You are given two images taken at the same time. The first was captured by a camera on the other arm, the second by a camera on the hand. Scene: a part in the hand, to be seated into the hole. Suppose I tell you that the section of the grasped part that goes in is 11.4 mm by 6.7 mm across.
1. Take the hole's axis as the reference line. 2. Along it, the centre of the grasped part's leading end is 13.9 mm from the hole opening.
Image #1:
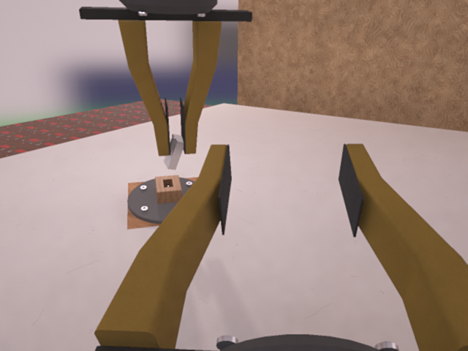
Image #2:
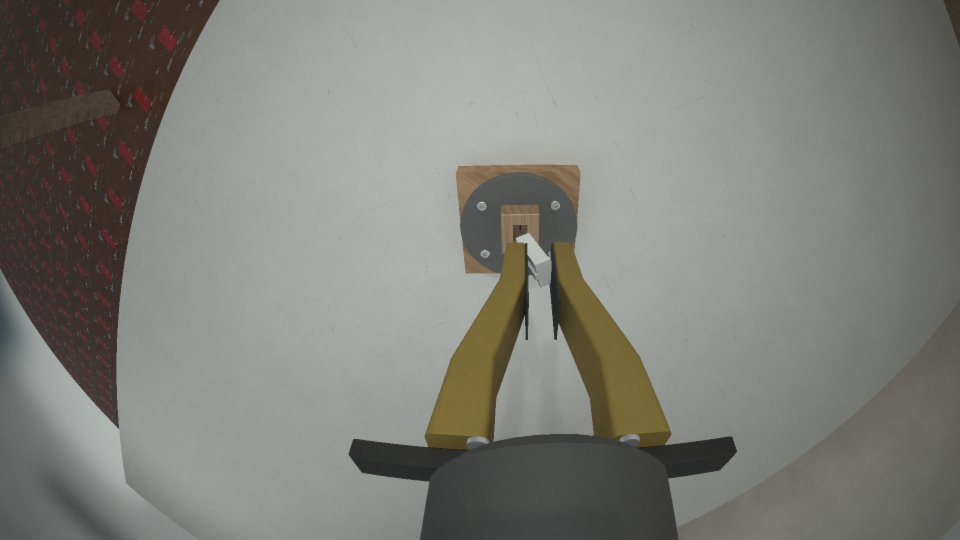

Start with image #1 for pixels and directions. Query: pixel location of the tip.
(169, 165)

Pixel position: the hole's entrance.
(168, 183)

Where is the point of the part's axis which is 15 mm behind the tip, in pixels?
(175, 149)

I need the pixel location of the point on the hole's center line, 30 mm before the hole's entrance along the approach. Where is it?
(166, 149)

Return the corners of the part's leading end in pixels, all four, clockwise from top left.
(163, 161), (171, 162), (175, 170), (167, 169)

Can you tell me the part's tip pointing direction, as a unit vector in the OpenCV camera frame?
[-0.38, 0.84, 0.38]

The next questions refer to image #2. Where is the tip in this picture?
(524, 244)

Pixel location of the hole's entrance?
(520, 235)

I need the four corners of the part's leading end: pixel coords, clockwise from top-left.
(515, 237), (528, 232), (533, 251), (520, 256)

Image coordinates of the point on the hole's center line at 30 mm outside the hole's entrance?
(520, 269)

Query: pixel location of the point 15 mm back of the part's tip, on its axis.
(536, 261)

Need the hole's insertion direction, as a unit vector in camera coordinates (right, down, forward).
[0.06, -0.59, 0.80]

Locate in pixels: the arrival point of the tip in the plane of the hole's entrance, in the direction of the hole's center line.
(524, 230)

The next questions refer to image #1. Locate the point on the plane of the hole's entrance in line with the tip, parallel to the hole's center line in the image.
(170, 180)

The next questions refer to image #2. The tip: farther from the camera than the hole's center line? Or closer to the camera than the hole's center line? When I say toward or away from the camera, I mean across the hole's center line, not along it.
closer

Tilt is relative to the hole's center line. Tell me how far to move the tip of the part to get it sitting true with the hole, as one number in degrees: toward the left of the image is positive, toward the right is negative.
-20°

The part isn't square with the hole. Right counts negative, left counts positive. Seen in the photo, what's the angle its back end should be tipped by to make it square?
20°

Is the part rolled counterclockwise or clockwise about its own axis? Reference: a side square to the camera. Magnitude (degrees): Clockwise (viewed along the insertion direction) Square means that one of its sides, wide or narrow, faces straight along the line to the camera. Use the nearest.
18° clockwise

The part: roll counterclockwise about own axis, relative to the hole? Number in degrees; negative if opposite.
+13

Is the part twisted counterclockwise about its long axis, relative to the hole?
yes

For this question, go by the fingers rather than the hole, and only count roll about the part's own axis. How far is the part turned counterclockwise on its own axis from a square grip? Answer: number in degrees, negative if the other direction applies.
+13
